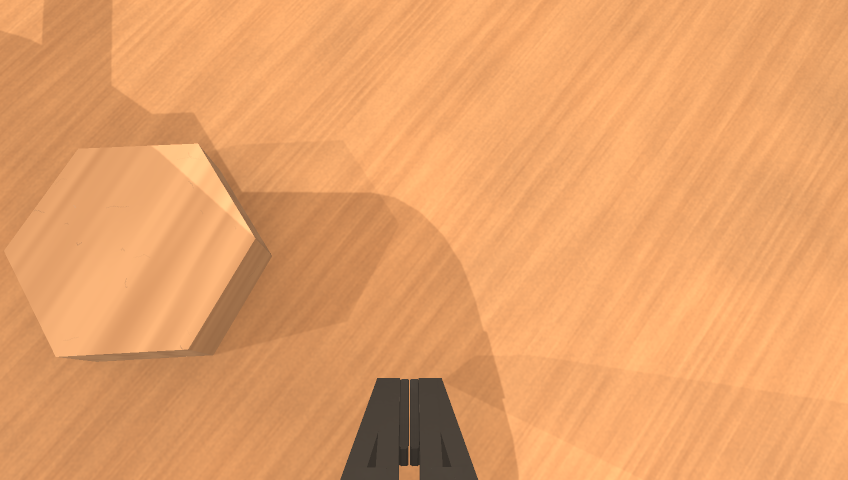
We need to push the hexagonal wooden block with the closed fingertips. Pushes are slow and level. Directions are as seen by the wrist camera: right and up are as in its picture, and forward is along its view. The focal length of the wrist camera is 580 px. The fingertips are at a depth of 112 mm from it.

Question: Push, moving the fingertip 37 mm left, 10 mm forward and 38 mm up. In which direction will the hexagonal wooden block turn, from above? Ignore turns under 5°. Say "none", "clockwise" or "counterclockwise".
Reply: counterclockwise
